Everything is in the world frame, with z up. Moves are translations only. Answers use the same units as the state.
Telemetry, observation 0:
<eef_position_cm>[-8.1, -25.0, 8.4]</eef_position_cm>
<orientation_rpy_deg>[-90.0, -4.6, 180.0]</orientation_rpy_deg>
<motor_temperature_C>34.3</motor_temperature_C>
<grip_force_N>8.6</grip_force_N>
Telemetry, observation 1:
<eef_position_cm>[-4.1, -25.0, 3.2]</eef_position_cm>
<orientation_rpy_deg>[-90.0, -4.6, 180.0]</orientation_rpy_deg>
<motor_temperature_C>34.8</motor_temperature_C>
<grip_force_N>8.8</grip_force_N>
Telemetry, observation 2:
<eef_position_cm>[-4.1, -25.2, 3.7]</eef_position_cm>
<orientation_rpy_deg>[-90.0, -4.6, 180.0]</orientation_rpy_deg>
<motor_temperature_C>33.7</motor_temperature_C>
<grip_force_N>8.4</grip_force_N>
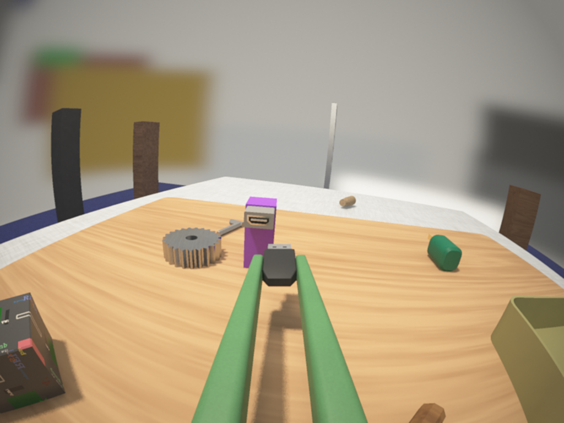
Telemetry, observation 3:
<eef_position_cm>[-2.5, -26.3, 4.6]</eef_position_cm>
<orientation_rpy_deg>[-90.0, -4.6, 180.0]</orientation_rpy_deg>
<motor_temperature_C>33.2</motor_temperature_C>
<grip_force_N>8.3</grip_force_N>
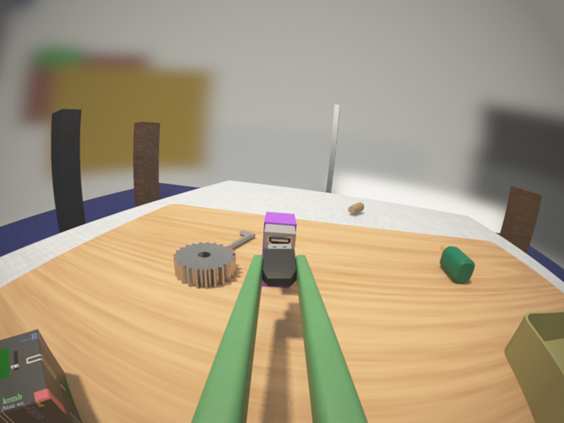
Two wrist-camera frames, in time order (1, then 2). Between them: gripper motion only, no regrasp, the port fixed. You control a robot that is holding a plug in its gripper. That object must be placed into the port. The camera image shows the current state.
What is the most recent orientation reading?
[-90.0, -4.6, 180.0]
